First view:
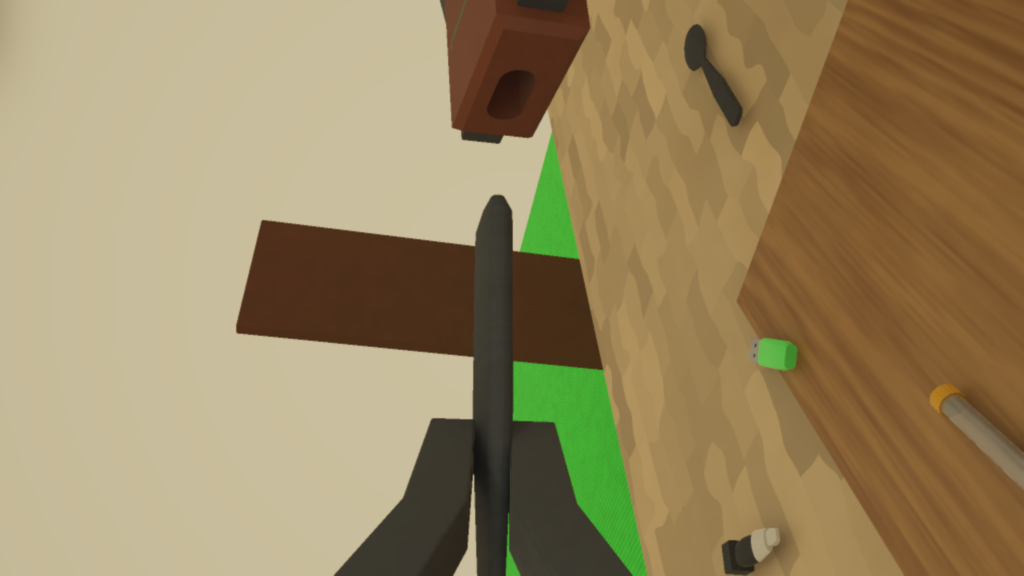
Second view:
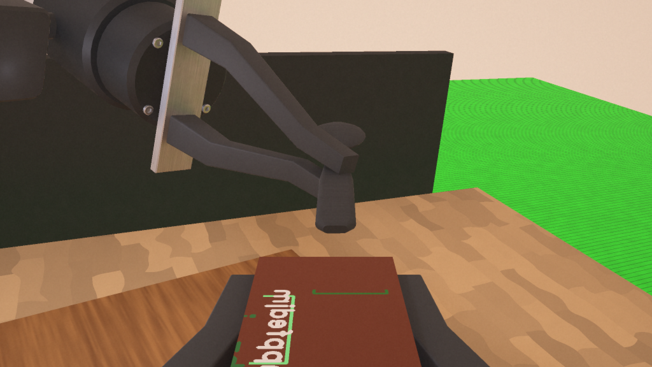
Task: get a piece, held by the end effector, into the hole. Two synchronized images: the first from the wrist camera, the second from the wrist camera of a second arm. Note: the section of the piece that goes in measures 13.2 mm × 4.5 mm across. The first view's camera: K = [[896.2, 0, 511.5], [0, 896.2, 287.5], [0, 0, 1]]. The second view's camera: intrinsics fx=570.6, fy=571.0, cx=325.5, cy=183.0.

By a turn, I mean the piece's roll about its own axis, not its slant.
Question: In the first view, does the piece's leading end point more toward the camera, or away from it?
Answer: away
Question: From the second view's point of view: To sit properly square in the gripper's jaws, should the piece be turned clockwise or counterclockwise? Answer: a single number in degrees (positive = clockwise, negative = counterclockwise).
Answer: +16
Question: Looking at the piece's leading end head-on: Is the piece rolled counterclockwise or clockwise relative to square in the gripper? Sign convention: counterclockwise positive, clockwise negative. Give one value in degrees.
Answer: +16
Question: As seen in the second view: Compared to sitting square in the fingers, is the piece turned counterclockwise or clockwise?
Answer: counterclockwise
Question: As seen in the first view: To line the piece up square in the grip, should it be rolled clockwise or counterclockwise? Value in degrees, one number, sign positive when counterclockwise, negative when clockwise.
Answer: +16
